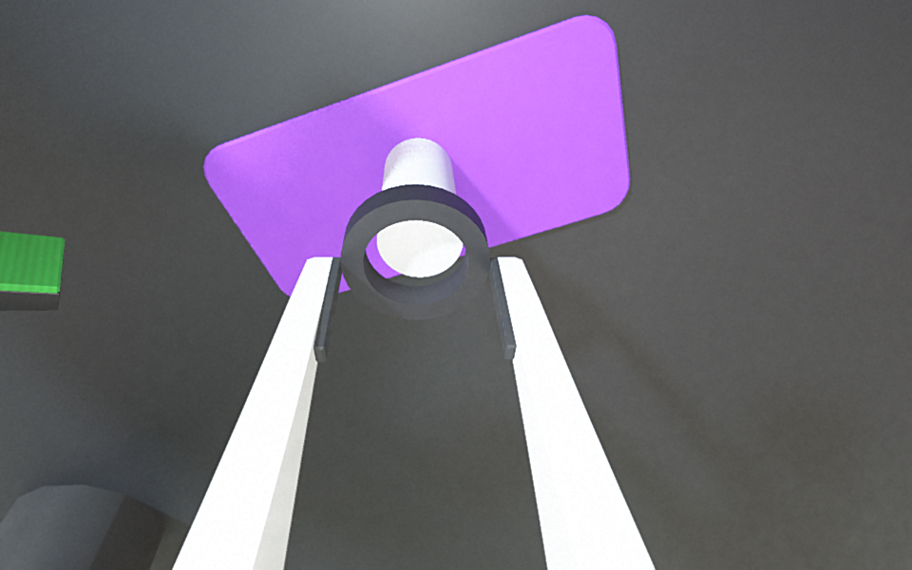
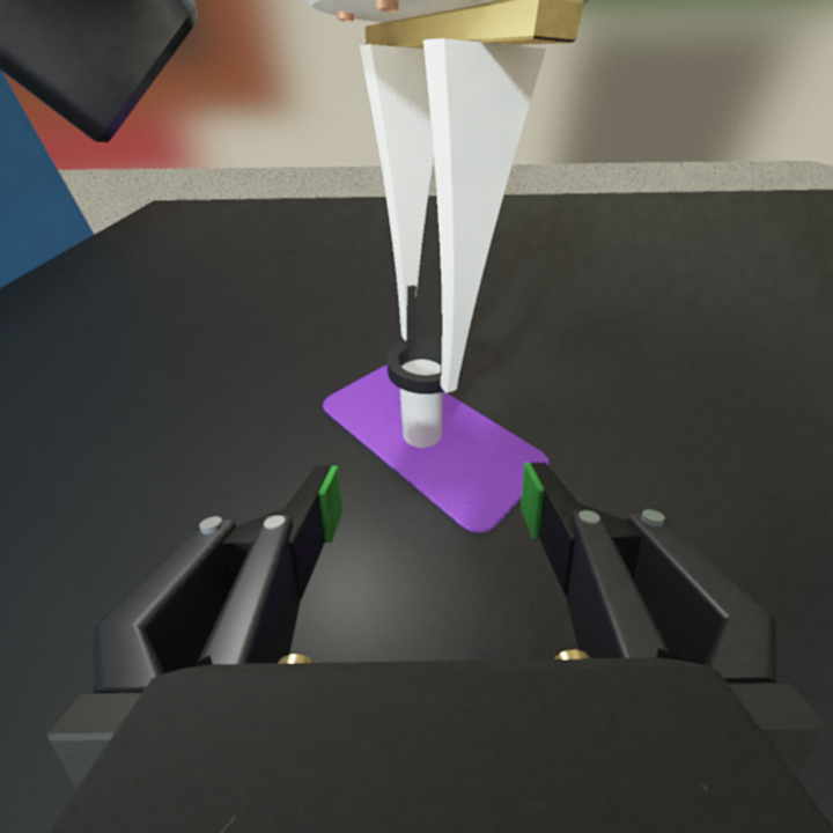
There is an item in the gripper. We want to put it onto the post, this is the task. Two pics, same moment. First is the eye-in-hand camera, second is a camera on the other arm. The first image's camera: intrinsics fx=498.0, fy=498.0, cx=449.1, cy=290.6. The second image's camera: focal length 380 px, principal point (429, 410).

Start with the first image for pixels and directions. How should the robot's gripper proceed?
Swing the item's rear end 2° toward the camera, pivoting on its leading end. Then push it straight on.
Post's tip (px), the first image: (420, 242)
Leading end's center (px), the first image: (416, 247)
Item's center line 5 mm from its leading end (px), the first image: (416, 259)
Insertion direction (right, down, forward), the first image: [-0.06, -0.61, 0.79]
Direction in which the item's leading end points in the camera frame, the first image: [-0.05, -0.64, 0.76]
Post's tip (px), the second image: (421, 372)
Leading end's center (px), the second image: (424, 371)
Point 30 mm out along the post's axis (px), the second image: (420, 317)
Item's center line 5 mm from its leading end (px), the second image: (424, 363)
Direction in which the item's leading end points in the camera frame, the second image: [-0.04, 0.75, 0.66]
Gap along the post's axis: 0.9 mm
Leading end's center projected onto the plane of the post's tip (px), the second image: (424, 373)
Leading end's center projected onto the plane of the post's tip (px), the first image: (416, 245)
